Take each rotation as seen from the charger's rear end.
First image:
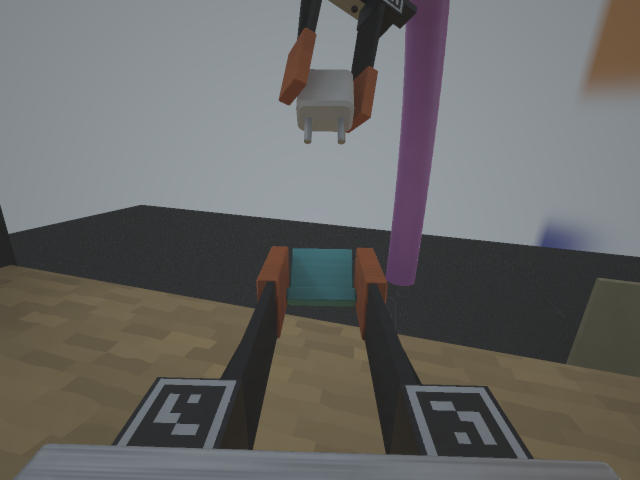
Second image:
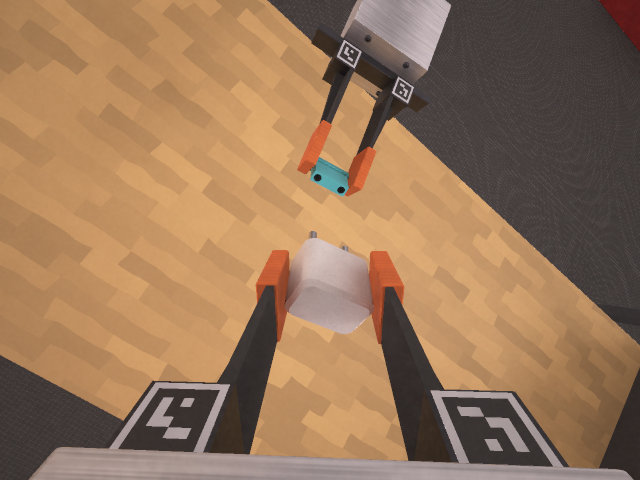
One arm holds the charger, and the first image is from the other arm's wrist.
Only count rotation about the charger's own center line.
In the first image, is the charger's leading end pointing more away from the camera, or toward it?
Toward

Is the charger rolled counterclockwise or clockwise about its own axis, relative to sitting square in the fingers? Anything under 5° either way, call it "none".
Clockwise

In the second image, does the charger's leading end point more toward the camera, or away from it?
Away
